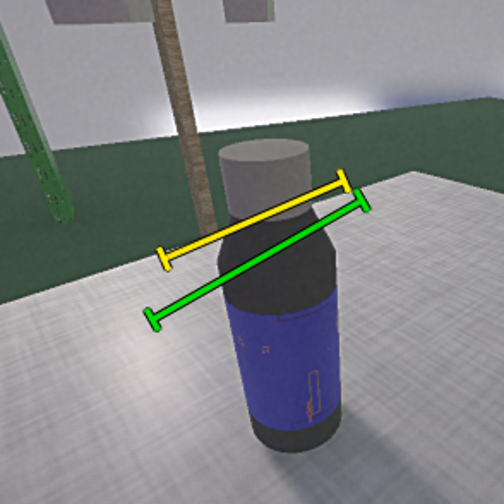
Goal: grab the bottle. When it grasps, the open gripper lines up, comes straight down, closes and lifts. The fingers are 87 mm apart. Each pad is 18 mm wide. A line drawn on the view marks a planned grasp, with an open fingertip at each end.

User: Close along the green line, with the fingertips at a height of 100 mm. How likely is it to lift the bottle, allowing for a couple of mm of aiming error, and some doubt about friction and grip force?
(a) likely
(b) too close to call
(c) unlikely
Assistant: c
